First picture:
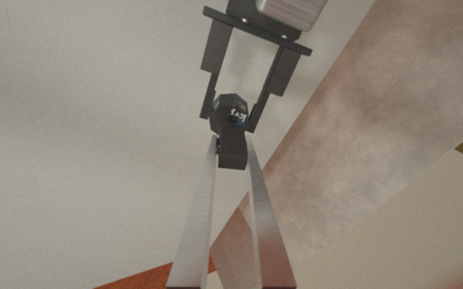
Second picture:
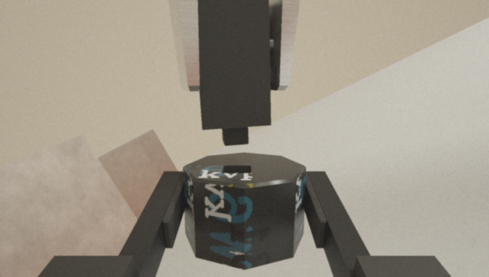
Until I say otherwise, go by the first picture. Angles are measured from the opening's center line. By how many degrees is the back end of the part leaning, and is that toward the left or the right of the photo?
3°, toward the right.
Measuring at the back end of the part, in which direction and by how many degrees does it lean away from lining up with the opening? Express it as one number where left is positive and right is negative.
-3°
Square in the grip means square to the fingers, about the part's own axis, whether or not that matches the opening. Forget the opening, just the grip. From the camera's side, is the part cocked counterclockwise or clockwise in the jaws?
clockwise
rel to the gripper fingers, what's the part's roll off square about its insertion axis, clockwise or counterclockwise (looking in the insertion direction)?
clockwise
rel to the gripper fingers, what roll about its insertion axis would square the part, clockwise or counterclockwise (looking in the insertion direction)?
counterclockwise
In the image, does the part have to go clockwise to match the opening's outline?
Yes.
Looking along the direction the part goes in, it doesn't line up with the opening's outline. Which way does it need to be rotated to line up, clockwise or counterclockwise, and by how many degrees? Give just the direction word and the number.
clockwise 9
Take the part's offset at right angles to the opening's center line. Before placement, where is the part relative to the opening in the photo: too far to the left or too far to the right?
It's too far to the left.
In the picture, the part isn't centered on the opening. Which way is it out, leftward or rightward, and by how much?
Leftward, 2.3 mm
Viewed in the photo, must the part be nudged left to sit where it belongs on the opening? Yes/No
No
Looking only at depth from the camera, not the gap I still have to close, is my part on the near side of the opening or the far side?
It's on the far side.
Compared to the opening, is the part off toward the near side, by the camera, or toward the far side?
Toward the far side, 9.1 mm.
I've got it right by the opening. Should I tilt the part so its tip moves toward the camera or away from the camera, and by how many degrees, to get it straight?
Tip toward the camera, 2°
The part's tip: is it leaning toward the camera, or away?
away
